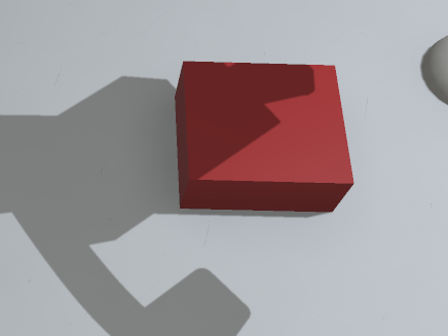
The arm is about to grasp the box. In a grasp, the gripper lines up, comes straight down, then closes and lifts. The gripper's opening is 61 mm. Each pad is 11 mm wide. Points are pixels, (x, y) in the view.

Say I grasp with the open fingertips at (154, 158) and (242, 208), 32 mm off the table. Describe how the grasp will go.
It slips out as the fingers close.
